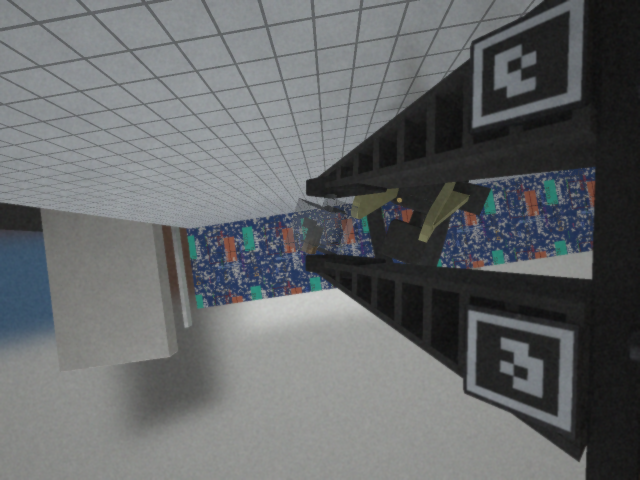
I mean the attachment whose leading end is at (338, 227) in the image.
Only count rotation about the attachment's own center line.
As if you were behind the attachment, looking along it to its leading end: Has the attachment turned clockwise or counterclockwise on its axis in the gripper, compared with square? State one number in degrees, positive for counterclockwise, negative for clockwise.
-19

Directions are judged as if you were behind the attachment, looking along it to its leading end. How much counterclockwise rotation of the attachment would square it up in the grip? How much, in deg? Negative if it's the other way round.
19

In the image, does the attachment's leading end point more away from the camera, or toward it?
away
